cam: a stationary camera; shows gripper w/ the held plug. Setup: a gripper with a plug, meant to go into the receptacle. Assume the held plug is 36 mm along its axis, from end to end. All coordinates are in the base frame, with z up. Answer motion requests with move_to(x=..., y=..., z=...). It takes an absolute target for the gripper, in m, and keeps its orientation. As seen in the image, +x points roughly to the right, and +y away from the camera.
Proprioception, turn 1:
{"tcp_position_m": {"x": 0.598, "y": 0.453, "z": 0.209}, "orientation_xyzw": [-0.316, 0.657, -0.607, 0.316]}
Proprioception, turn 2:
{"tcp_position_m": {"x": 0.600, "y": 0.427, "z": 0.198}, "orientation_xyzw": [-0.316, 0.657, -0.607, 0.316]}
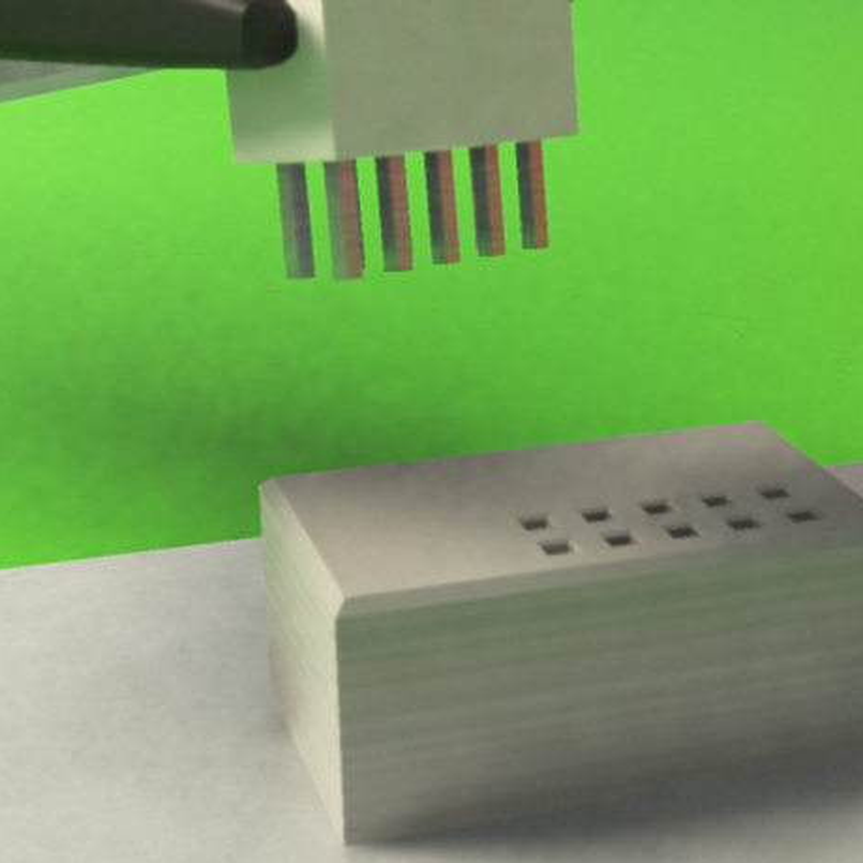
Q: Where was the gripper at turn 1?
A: {"x": 0.598, "y": 0.453, "z": 0.209}
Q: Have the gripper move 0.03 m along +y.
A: move_to(x=0.600, y=0.457, z=0.198)
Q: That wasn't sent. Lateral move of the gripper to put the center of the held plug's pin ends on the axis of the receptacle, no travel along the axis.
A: move_to(x=0.631, y=0.423, z=0.198)
